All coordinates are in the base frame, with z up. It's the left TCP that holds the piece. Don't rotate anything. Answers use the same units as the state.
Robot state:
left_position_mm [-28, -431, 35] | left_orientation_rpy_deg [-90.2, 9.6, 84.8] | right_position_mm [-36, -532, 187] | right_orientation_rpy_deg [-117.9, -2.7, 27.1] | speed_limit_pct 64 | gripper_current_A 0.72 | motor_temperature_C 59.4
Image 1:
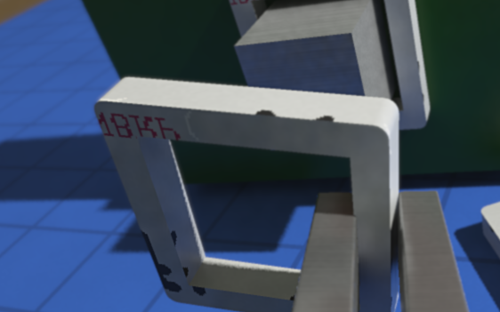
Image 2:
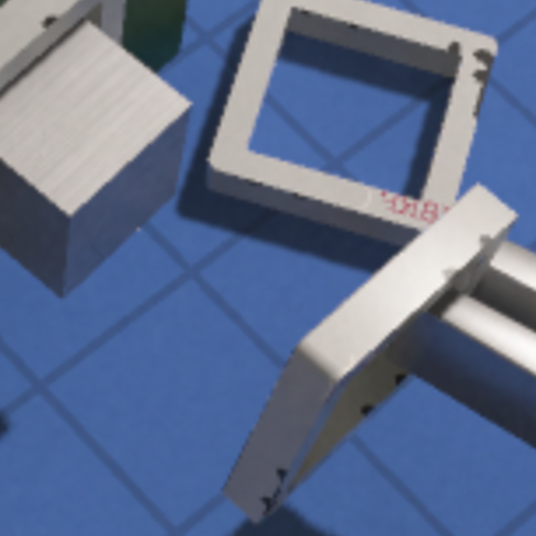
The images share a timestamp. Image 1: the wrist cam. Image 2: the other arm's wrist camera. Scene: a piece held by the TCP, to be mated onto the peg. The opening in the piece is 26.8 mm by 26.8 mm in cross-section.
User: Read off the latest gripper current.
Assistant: 0.72 A
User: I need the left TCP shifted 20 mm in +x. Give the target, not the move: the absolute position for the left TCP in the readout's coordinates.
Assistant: [-8, -431, 35]
